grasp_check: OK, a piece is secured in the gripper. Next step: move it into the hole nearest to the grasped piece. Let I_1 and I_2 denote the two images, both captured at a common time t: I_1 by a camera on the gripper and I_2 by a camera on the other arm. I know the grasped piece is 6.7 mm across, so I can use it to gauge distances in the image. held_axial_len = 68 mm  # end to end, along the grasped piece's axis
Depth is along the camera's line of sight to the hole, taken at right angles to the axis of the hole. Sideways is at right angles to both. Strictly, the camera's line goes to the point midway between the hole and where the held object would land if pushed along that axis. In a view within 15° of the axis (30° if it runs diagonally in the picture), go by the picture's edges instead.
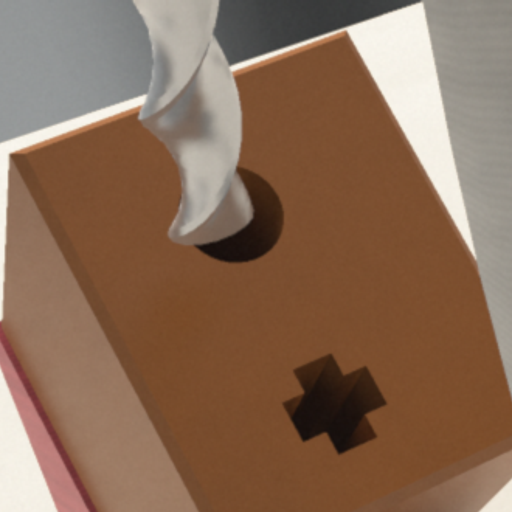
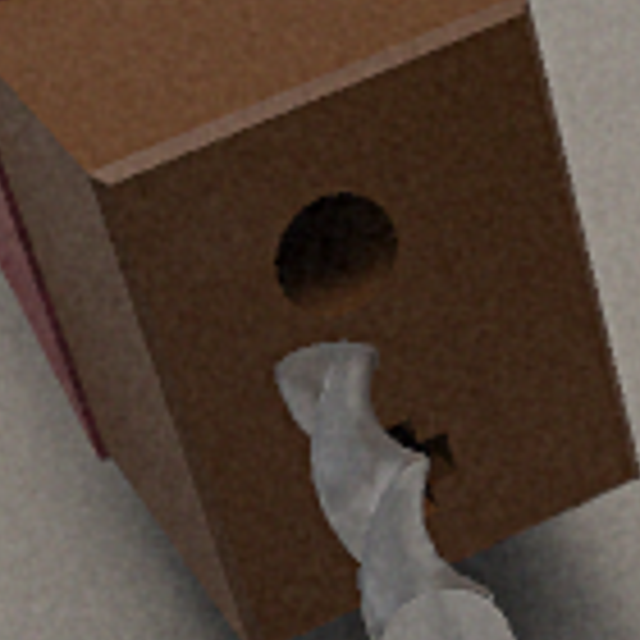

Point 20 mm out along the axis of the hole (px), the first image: [274, 79]
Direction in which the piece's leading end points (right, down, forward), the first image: [0.00, 0.24, 0.97]
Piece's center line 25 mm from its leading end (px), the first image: [174, 31]
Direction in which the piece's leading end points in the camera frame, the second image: [-0.15, -0.37, 0.92]
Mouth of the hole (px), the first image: [231, 213]
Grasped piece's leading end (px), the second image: [327, 364]
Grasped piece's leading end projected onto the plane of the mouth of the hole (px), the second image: [285, 320]
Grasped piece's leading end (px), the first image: [210, 223]
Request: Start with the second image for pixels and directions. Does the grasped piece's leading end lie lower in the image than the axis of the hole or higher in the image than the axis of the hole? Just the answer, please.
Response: Lower
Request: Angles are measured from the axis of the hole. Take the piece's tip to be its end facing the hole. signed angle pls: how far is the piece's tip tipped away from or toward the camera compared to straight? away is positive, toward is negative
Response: +10.1°
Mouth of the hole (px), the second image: [336, 254]
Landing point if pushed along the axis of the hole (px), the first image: [197, 266]
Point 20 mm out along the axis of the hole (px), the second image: [462, 374]
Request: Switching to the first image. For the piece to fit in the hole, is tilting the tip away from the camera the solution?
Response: No
